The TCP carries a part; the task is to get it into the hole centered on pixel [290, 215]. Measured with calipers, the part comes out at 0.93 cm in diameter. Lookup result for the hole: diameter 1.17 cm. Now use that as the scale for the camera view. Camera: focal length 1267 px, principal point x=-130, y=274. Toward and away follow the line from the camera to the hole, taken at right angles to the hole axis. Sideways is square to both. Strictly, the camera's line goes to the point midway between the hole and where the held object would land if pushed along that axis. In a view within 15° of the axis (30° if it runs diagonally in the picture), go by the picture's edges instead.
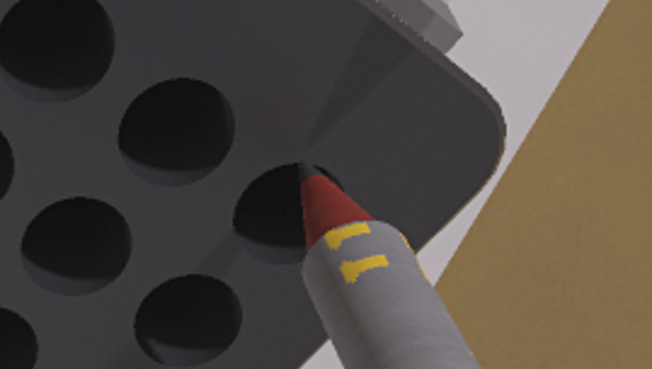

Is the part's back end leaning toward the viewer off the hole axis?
no
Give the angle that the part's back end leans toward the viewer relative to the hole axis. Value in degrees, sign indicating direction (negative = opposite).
-8
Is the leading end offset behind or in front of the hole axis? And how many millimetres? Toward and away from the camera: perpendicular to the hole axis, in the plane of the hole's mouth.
5 mm in front
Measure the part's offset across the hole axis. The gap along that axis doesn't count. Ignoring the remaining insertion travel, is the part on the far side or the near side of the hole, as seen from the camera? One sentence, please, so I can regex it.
It is on the near side.
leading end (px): x=303, y=164
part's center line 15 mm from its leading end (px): x=350, y=254
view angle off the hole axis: 31 degrees
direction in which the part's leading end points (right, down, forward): [-0.01, -0.61, 0.79]
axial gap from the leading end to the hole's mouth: 1 mm
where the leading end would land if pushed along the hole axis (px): x=299, y=158
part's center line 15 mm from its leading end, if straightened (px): x=353, y=231
